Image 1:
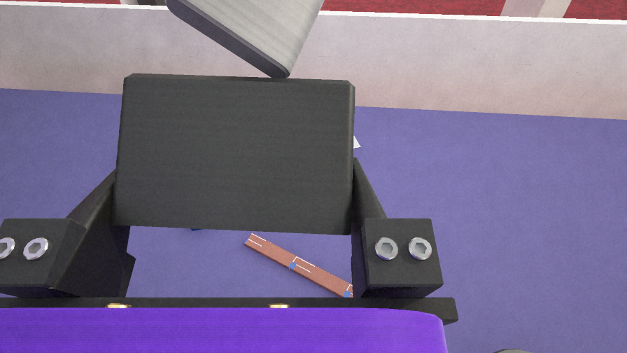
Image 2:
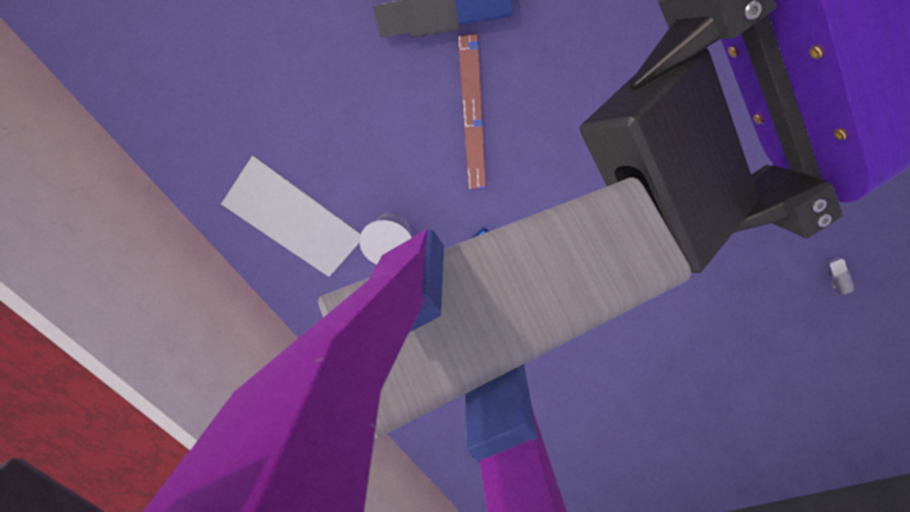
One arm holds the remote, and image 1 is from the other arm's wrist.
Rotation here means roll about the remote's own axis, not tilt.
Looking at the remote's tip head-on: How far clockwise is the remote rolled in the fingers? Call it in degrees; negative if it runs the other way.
31.2
